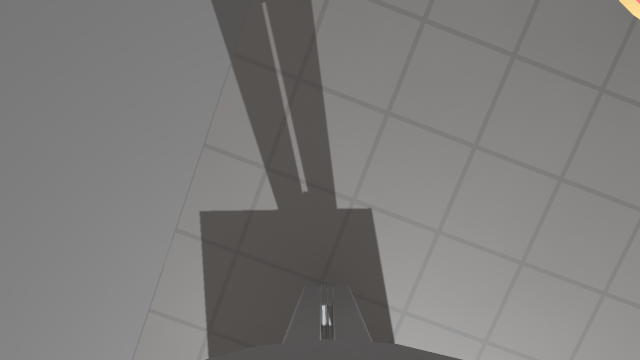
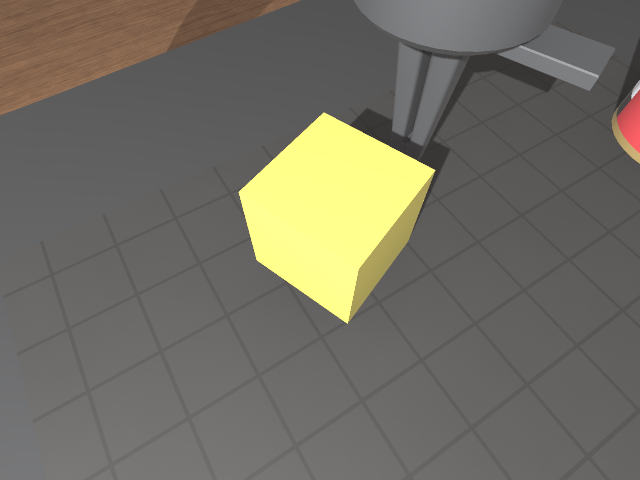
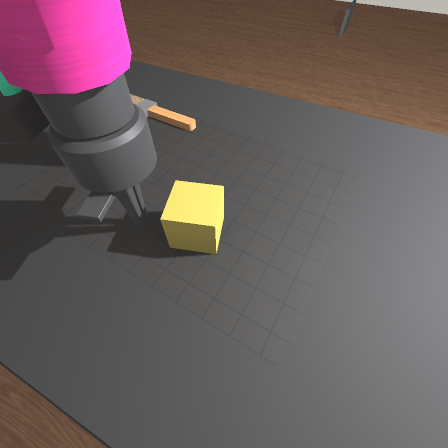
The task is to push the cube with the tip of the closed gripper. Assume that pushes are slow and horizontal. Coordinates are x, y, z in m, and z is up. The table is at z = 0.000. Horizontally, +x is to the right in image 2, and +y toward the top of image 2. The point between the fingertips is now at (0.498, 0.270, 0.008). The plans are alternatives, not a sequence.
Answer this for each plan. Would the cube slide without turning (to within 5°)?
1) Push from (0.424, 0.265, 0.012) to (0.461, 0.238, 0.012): No
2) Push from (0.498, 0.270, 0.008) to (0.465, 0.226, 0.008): Yes
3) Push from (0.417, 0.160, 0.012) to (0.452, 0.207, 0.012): Yes
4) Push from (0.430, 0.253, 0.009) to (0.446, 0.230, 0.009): Yes
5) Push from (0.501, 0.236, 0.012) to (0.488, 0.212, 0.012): No
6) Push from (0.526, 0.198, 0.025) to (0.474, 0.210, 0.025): Yes
